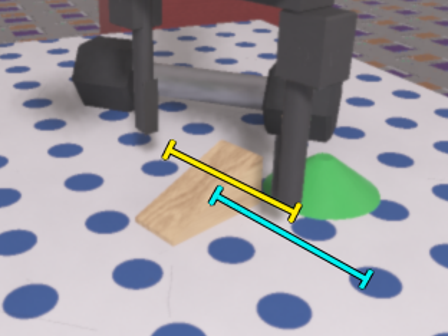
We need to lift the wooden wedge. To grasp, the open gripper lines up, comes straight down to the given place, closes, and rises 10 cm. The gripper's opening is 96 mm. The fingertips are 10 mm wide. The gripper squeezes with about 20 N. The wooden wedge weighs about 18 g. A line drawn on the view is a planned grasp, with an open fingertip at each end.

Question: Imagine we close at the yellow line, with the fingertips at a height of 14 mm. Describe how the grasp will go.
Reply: It's held firmly, and lifts cleanly.
